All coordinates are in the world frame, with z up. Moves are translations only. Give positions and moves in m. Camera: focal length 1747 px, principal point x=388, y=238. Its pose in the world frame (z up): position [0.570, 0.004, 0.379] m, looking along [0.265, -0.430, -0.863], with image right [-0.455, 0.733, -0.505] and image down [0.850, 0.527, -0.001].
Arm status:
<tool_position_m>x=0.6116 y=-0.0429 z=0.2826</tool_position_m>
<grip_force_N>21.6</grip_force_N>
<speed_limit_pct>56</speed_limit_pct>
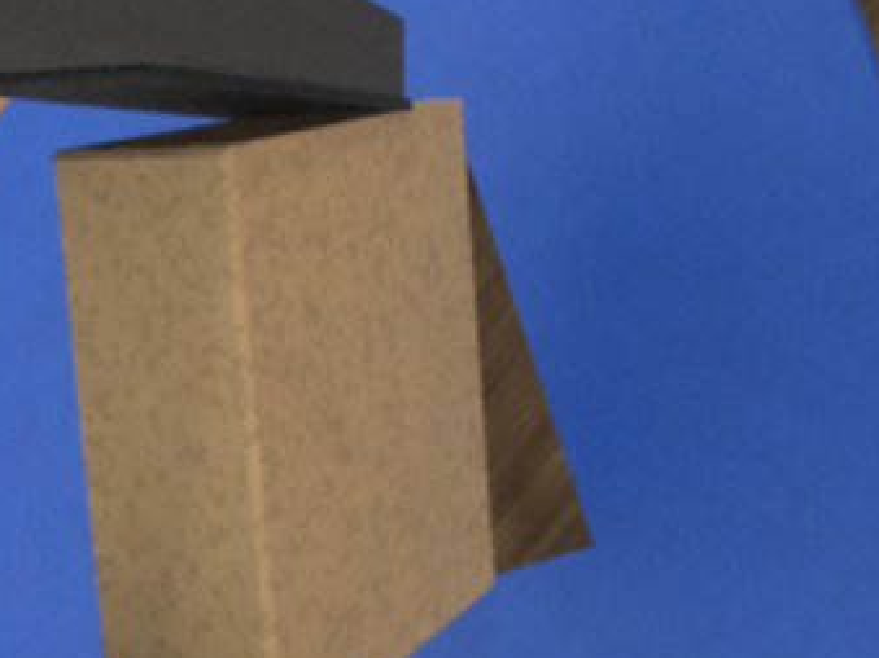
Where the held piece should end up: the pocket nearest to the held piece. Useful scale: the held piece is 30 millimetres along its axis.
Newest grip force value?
21.6 N
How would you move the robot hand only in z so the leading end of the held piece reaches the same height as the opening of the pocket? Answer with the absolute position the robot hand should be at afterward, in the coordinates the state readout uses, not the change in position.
x=0.6116 y=-0.0429 z=0.2689
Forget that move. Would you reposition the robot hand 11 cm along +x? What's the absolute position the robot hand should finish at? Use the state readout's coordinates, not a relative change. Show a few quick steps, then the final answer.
Now at x=0.6116 y=-0.0429 z=0.2826
Move by x=0.1100 y=0.0000 z=0.0000
x: 0.6116 + 0.1100 = 0.7216
y: -0.0429 + 0.0000 = -0.0429
z: 0.2826 + 0.0000 = 0.2826
Answer: x=0.7216 y=-0.0429 z=0.2826
